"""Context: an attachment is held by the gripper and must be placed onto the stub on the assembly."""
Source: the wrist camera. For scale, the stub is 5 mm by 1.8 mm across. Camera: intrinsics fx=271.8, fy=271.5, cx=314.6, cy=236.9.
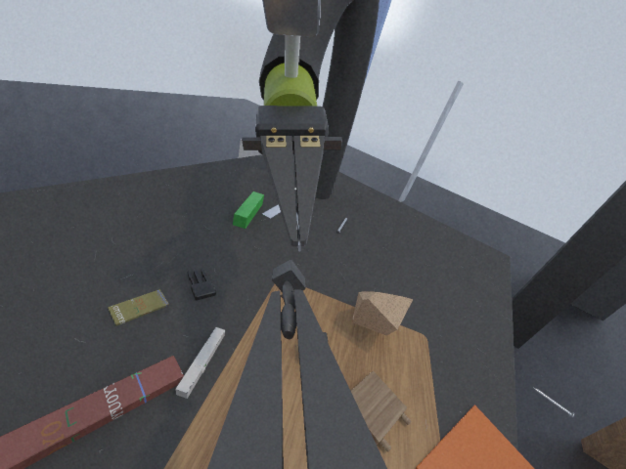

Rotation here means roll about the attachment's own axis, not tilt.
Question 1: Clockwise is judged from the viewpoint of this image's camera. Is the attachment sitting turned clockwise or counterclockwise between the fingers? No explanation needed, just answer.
counterclockwise
